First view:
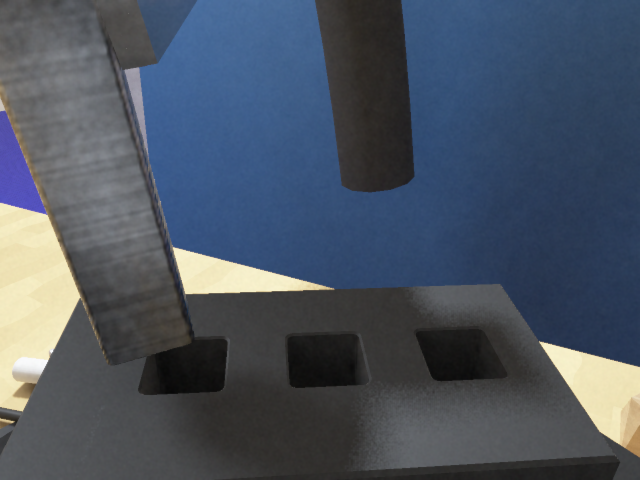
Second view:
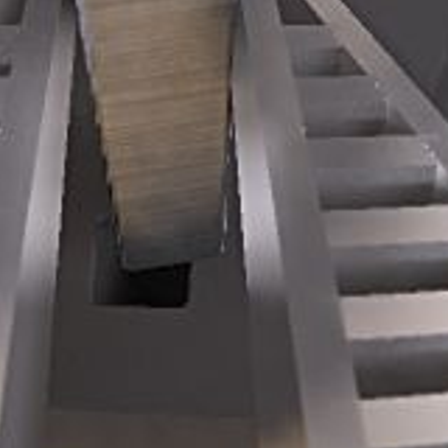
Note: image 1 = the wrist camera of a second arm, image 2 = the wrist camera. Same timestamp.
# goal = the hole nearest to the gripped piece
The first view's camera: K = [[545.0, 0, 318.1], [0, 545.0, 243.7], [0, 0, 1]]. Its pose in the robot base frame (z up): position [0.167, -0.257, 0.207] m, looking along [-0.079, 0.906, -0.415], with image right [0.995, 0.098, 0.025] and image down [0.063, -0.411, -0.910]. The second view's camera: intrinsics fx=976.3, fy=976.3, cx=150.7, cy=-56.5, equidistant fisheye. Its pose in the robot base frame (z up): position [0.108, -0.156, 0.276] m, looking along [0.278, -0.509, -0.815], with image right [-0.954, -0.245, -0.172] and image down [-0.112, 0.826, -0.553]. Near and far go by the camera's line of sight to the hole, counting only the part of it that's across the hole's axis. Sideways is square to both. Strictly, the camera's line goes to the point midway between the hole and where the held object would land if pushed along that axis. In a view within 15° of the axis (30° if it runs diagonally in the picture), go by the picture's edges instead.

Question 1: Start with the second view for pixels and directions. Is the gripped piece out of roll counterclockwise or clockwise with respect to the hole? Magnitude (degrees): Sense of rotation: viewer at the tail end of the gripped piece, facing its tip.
13.5 deg counterclockwise
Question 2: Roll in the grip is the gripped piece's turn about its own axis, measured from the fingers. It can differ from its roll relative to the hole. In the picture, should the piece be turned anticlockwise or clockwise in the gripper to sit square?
clockwise
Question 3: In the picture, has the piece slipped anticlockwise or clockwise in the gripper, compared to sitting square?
anticlockwise
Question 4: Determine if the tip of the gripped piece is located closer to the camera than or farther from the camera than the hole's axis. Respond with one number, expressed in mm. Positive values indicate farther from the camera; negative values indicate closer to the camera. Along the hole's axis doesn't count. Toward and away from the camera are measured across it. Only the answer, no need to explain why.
0
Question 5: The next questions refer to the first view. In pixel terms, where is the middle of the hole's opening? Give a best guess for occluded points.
(186, 363)
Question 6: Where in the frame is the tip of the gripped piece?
(150, 330)
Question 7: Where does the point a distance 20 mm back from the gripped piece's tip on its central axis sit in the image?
(113, 217)
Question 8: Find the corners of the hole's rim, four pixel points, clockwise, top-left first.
(153, 339), (228, 336), (223, 389), (139, 393)
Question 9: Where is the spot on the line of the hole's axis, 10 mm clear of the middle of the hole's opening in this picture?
(180, 315)
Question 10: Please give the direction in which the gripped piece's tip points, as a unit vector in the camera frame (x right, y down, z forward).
[0.09, 0.85, 0.53]
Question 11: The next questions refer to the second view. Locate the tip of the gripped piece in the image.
(165, 219)
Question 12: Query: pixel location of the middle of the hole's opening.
(141, 260)
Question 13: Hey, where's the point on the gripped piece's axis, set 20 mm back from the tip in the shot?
(160, 144)
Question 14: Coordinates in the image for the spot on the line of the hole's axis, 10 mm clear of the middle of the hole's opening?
(128, 233)
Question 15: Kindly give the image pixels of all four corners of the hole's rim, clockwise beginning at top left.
(99, 216), (192, 217), (187, 307), (89, 304)
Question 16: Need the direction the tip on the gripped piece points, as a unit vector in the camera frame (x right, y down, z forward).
[0.04, 0.65, 0.76]
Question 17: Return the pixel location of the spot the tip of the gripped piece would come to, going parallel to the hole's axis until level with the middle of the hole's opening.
(175, 245)
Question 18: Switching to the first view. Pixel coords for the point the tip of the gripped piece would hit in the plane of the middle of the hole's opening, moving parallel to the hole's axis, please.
(157, 374)
